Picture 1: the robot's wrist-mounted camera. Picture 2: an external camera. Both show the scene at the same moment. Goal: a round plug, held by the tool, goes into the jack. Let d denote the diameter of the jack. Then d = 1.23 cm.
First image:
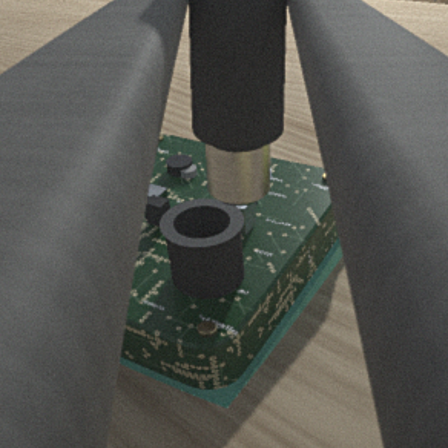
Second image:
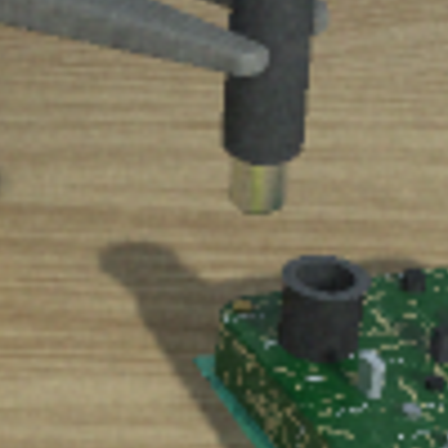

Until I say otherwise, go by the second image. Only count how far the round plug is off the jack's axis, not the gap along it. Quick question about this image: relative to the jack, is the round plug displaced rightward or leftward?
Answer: It's displaced leftward.

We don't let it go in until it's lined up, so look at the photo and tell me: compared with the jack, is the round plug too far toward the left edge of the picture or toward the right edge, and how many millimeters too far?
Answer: Toward the left edge, 15.3 mm

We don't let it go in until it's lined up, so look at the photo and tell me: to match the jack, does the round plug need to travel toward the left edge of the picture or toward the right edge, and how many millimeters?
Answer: Toward the right edge, 15.3 mm

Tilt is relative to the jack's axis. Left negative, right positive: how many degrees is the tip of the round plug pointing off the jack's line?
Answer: 2°

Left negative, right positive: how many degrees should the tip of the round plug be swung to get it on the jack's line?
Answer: -2°

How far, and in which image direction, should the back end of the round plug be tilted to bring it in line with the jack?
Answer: 2° to the right

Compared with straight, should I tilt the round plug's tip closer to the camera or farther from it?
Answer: Closer to the camera.

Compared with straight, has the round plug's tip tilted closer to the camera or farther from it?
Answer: Farther from the camera.

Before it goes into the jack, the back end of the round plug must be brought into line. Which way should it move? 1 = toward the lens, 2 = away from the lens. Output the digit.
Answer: 2
